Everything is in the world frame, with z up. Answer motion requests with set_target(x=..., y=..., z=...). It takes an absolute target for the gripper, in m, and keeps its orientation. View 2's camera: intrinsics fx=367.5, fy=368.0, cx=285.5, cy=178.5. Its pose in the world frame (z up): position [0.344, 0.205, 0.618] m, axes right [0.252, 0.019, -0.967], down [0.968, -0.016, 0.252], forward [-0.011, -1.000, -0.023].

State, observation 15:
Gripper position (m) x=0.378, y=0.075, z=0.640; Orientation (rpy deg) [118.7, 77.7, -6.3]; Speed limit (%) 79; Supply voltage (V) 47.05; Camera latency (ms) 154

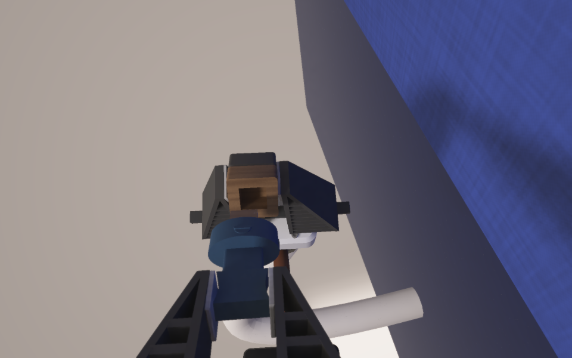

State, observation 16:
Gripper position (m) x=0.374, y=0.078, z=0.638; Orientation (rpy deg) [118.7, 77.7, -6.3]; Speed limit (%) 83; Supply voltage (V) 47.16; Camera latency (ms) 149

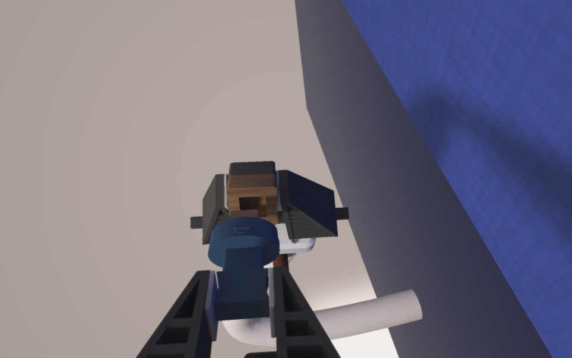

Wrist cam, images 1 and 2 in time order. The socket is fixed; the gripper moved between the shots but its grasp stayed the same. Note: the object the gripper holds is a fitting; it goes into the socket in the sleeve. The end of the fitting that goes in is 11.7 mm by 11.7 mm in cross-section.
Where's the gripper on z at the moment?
0.638

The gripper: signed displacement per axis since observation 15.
x=-0.004, y=0.003, z=-0.002

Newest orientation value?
[118.7, 77.7, -6.3]

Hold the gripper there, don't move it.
set_target(x=0.374, y=0.078, z=0.638)
